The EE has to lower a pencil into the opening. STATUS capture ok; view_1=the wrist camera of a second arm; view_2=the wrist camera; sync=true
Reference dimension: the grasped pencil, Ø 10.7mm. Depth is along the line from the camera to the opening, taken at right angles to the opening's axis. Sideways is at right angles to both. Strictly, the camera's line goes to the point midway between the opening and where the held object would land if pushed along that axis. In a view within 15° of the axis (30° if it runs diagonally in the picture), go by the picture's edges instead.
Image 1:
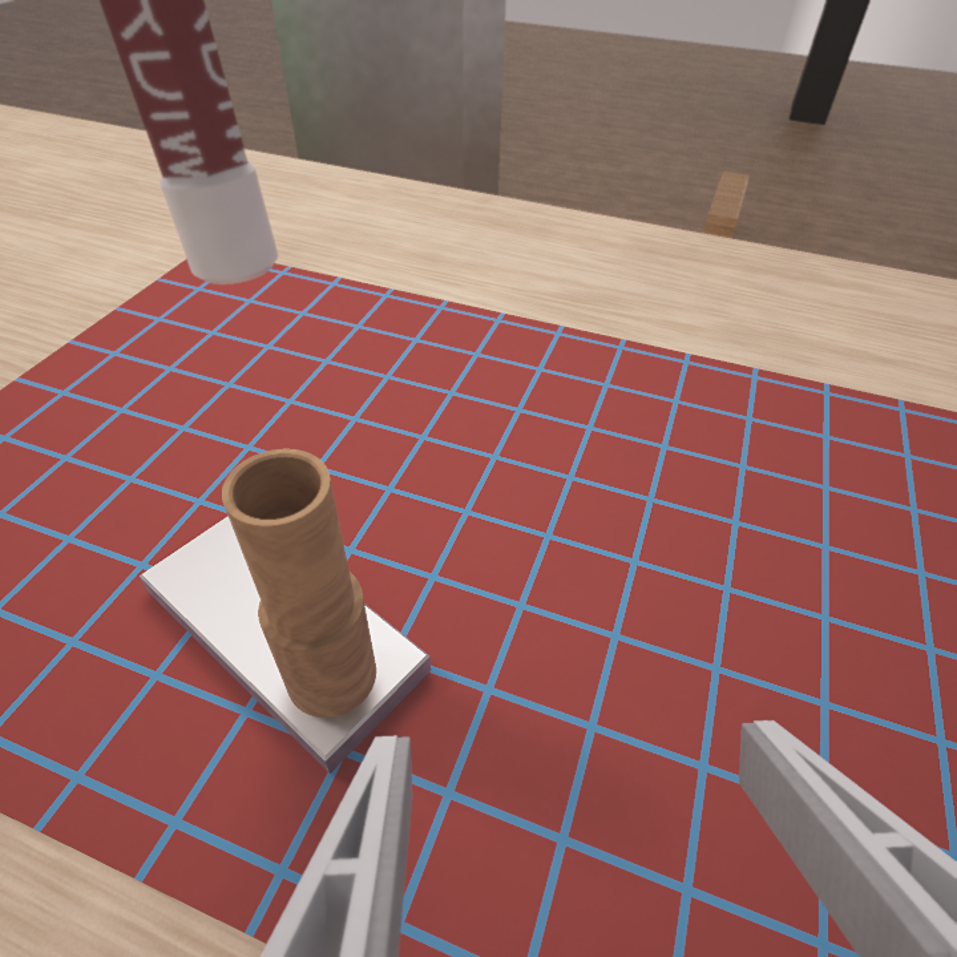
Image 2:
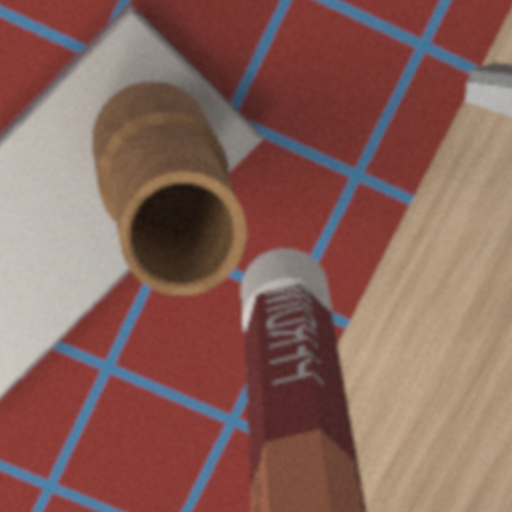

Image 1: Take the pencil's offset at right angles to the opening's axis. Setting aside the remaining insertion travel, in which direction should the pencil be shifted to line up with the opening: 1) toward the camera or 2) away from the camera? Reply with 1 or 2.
2
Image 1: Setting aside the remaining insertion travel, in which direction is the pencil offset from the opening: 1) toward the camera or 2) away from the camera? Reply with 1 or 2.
1
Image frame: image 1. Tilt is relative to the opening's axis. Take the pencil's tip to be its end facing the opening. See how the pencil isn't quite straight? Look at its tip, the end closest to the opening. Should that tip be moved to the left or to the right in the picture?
Left
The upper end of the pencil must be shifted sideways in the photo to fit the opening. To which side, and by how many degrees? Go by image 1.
Right, 2°
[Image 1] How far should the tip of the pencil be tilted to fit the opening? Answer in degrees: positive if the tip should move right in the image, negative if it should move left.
-2°
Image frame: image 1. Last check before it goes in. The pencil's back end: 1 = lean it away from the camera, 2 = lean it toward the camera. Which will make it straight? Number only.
2
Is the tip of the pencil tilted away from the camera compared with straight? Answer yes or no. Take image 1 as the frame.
no
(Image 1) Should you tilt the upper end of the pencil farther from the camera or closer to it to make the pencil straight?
closer
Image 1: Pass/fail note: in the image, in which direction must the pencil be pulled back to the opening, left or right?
Left
